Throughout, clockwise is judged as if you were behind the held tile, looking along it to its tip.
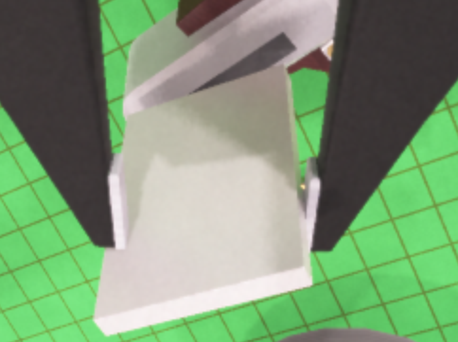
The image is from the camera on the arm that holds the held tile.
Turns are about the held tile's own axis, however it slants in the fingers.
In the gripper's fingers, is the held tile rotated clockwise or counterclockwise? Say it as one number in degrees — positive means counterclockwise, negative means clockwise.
23
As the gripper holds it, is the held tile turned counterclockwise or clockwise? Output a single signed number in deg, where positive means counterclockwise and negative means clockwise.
23
